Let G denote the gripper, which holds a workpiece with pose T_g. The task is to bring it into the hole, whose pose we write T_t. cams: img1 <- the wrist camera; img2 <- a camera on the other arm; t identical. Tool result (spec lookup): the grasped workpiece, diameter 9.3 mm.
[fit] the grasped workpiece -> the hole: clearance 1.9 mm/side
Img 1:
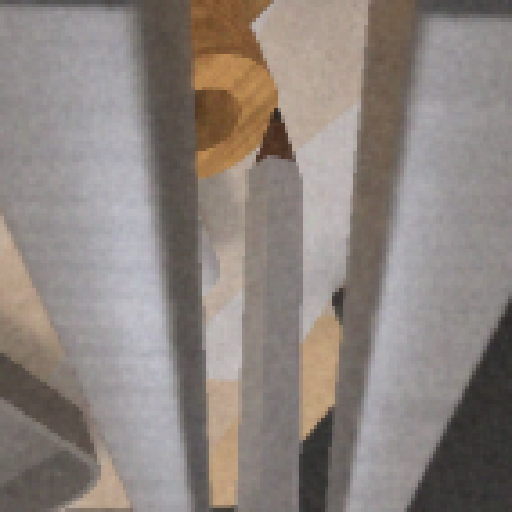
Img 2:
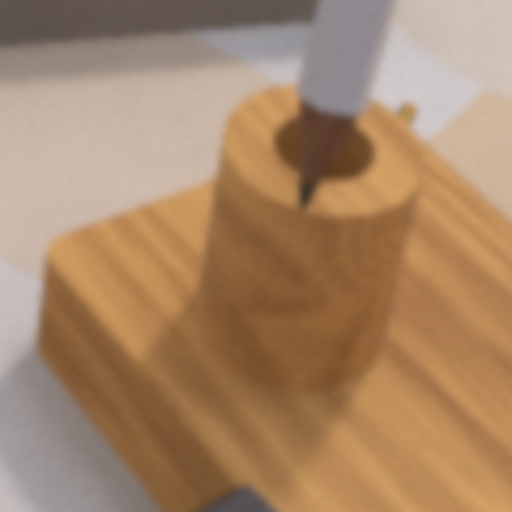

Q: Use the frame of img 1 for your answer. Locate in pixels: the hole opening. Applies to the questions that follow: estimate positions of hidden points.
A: (201, 121)

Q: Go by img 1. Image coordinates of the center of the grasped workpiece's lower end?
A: (276, 110)

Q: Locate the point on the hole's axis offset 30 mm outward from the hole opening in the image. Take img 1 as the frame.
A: (260, 273)

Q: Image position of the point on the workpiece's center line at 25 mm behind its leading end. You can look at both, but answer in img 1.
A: (274, 232)

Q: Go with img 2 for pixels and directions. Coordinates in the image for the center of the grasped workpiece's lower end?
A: (302, 207)

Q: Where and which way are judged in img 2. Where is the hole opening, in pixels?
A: (324, 147)

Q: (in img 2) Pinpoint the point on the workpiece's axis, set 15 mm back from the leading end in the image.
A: (333, 93)

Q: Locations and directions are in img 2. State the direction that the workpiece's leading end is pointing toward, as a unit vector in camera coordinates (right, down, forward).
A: [-0.23, 0.94, 0.23]

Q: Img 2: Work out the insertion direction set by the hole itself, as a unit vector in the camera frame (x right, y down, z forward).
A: [-0.12, 0.84, 0.54]

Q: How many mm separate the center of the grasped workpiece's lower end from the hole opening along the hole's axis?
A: 0.3 mm

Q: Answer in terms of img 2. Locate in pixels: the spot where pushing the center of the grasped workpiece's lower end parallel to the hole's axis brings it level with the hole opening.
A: (302, 209)

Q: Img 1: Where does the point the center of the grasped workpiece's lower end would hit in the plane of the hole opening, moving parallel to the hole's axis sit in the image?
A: (276, 108)

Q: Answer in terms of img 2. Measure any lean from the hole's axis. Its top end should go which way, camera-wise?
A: Toward the camera.

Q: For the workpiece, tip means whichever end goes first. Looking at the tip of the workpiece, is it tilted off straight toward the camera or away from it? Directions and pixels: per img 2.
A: Toward

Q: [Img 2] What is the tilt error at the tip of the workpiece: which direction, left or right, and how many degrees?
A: Left, 4°

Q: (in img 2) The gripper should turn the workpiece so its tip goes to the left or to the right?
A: So the tip goes to the right.

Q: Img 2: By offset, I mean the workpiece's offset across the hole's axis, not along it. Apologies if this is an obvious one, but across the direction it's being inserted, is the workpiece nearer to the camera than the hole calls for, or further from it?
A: nearer

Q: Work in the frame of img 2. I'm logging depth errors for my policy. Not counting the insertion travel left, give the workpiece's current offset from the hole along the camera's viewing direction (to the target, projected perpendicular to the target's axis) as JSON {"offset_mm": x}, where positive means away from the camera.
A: {"offset_mm": -12.6}

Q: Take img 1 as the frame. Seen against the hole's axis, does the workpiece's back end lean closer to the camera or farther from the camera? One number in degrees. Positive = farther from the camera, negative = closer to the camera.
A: -9

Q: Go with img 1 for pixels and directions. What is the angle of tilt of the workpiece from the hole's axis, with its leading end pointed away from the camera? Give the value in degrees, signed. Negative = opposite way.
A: 9
